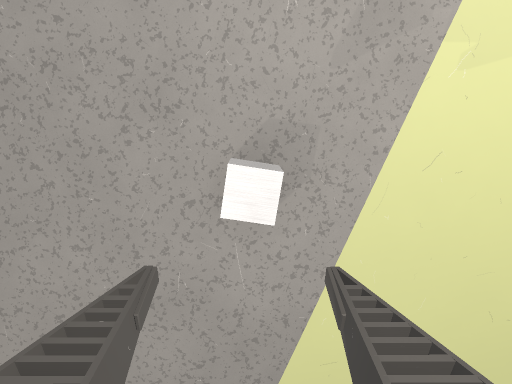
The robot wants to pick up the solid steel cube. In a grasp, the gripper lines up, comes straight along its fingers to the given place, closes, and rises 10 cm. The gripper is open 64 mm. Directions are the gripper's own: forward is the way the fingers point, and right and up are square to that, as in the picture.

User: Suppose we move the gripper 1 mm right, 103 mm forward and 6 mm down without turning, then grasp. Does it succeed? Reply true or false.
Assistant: true

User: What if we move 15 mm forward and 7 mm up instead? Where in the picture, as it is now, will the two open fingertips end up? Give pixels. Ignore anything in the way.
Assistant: (165, 235) and (319, 236)
